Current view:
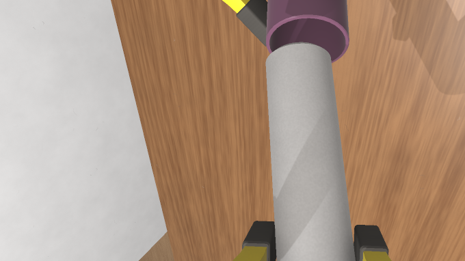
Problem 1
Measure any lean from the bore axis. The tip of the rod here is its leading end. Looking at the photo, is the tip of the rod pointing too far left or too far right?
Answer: It's pointing too far left.
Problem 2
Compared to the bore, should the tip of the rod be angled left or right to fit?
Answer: Right.
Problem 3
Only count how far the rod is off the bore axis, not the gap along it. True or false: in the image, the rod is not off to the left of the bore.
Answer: False
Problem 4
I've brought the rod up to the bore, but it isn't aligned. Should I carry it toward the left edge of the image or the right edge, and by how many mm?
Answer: The right edge, 3.9 mm
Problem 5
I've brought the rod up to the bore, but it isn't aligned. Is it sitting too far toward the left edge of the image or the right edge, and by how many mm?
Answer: The left edge, 3.9 mm
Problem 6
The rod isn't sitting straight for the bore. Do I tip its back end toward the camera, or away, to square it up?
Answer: Toward
